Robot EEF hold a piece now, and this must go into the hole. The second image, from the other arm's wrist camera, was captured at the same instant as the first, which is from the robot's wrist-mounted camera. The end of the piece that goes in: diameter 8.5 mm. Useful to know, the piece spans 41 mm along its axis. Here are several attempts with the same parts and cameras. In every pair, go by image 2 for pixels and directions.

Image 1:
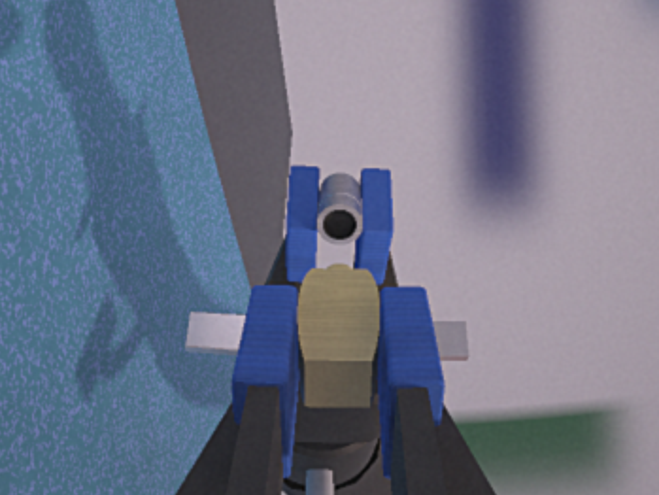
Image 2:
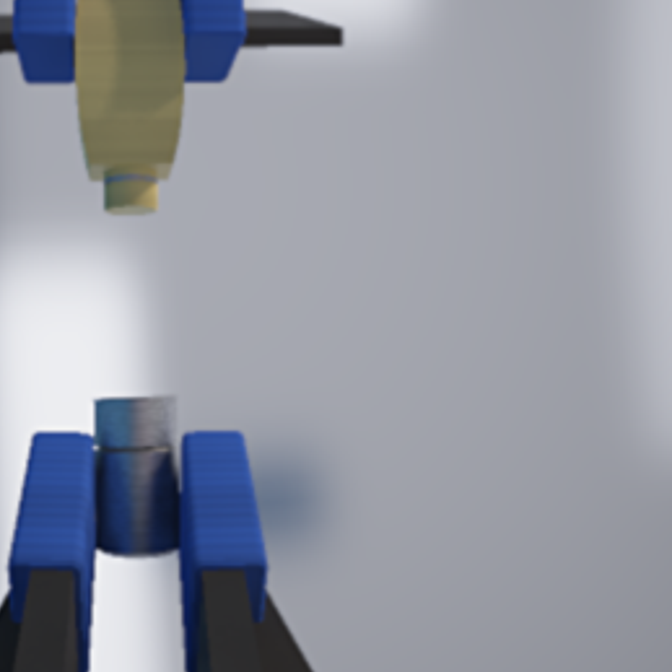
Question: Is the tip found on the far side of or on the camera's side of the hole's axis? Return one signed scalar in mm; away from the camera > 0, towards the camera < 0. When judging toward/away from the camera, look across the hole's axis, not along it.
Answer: 0
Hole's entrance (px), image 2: [135, 397]

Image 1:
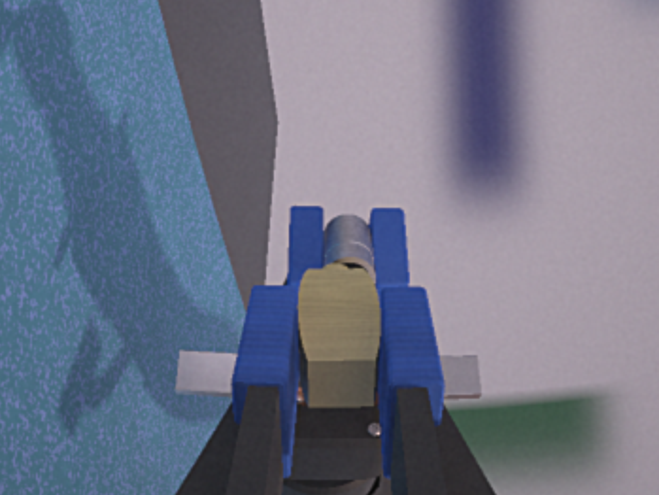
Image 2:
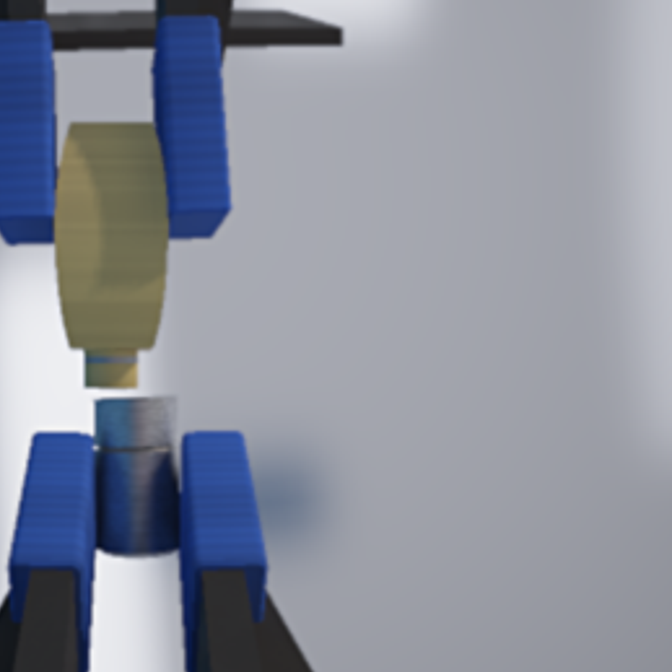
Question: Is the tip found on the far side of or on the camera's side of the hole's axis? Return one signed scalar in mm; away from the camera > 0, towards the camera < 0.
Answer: 1
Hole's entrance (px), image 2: [135, 397]

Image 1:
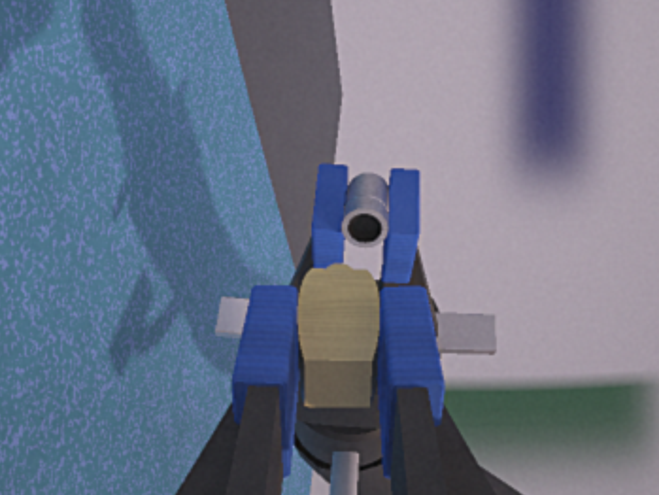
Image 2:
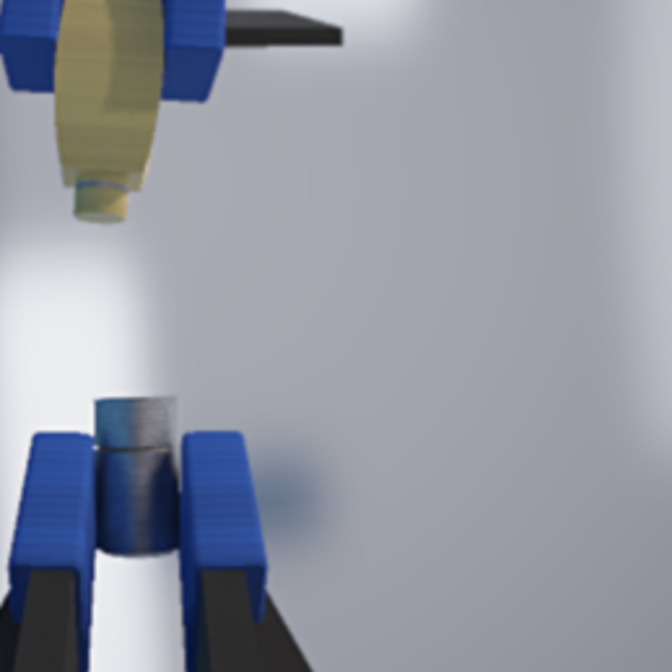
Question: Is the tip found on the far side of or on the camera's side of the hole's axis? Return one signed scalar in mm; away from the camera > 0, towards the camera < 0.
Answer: 2
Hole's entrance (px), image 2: [135, 397]

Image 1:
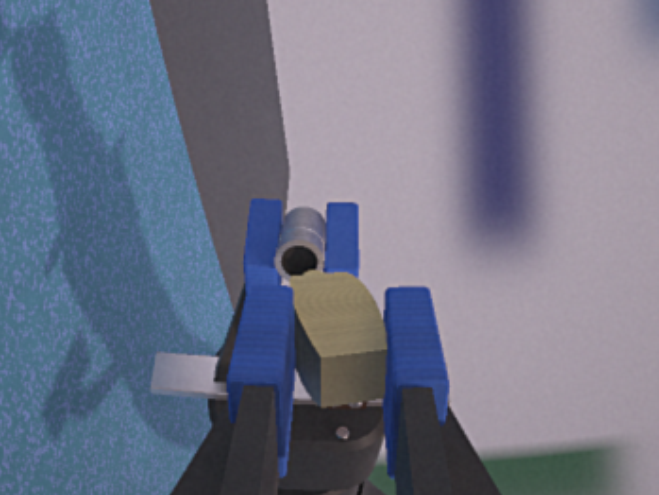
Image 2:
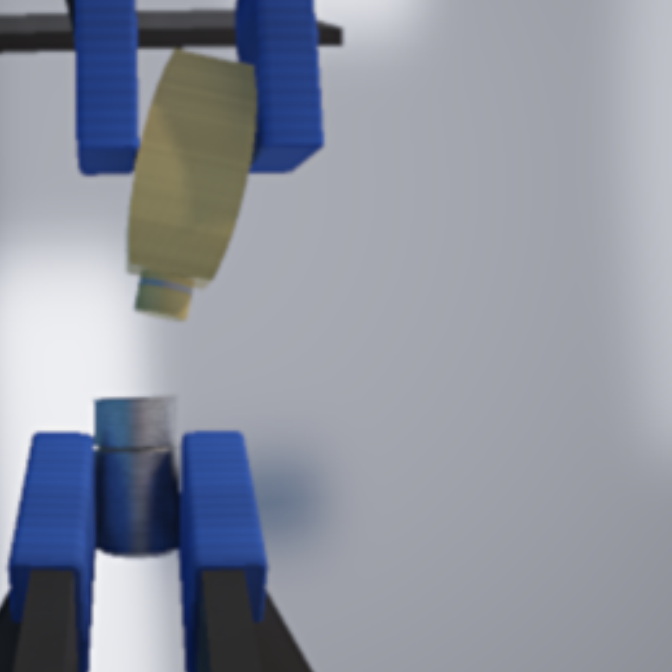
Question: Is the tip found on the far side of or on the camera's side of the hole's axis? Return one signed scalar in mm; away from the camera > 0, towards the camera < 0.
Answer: 0
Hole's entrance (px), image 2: [135, 397]
